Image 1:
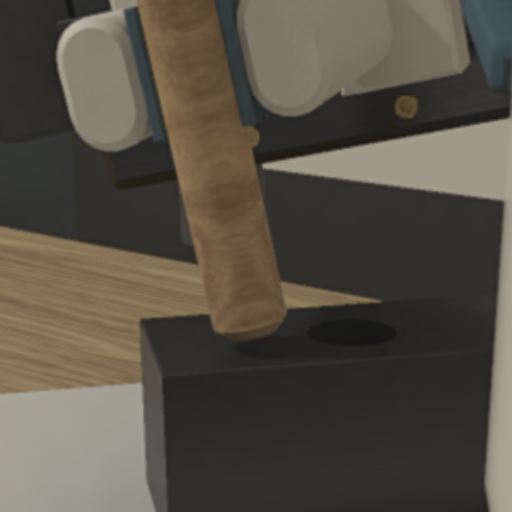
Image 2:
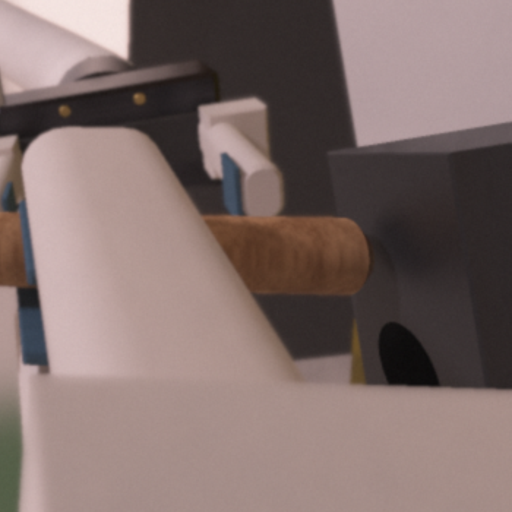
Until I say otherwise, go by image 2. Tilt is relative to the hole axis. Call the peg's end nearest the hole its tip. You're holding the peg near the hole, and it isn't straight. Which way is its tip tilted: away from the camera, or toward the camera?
away

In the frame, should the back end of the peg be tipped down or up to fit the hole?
down

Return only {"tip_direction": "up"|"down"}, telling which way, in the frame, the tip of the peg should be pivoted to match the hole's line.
{"tip_direction": "up"}

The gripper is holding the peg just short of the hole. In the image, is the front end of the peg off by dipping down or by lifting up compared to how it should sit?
down

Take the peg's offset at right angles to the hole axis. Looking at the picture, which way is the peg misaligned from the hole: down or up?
Up
